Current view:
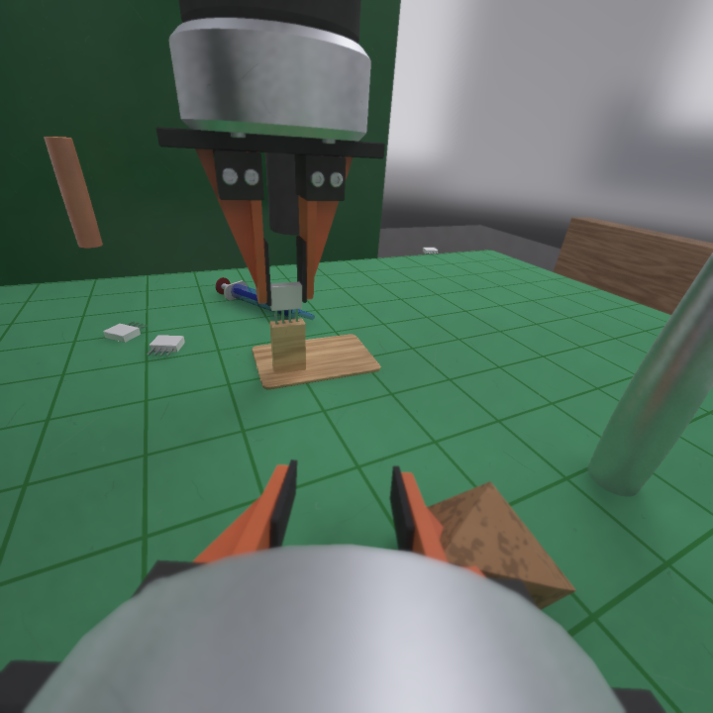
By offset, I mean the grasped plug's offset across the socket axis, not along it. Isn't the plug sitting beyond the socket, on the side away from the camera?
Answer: No
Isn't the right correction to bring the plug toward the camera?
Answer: No
